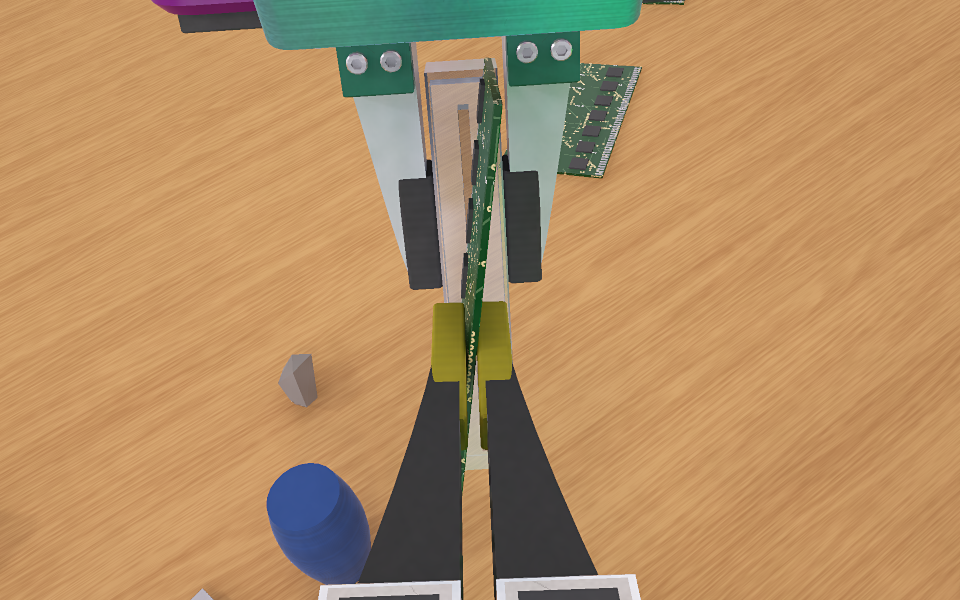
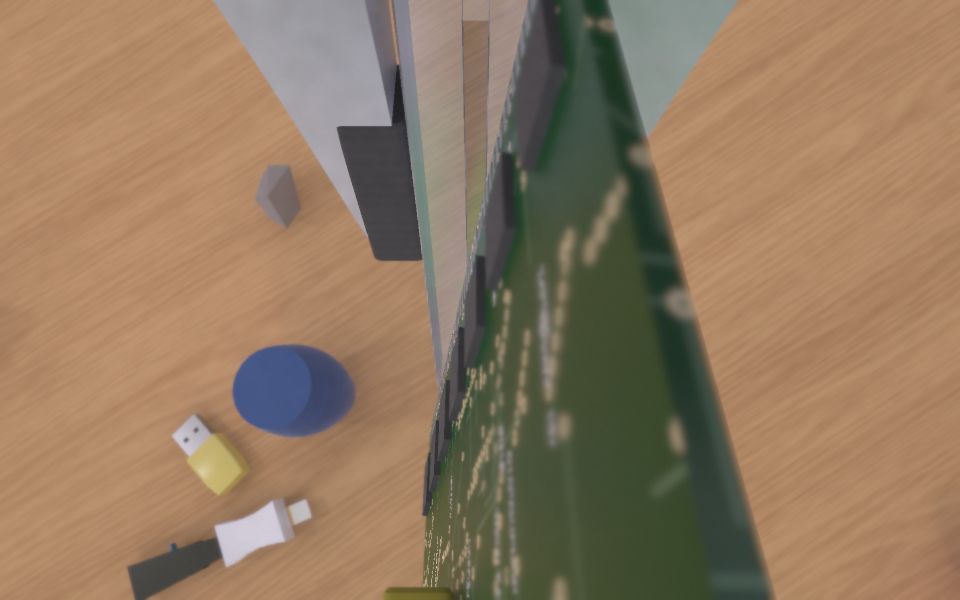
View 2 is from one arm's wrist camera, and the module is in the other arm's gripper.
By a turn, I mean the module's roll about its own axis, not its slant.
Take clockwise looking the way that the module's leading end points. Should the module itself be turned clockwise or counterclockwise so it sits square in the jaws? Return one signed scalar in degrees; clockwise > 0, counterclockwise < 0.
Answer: -7
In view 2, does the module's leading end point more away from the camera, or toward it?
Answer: Away
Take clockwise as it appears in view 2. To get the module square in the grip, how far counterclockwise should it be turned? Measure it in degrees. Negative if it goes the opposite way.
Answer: +7
